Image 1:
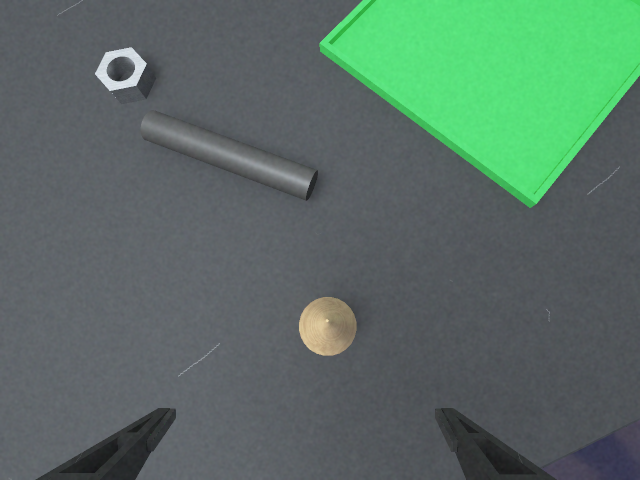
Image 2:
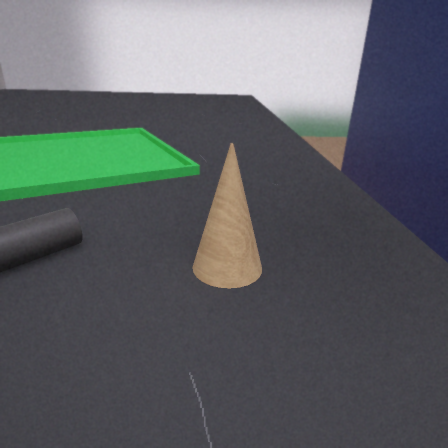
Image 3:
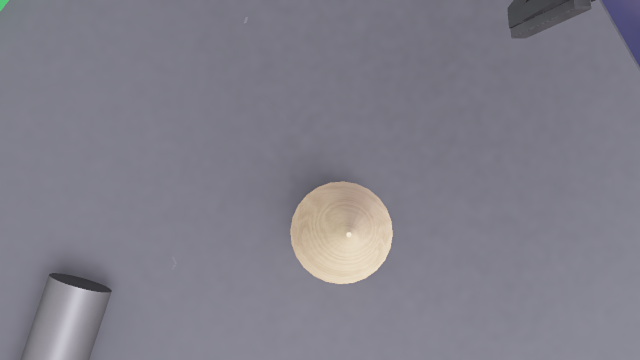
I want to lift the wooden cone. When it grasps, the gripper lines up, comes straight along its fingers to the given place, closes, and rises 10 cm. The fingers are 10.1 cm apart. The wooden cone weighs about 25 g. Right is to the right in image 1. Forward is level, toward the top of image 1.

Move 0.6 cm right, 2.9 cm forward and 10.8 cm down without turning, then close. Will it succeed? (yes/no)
no

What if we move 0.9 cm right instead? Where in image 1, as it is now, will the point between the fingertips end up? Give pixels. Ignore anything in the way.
[328, 413]

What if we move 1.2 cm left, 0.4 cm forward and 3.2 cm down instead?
[282, 392]

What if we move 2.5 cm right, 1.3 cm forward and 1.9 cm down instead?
[365, 374]

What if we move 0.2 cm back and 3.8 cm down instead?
[309, 404]
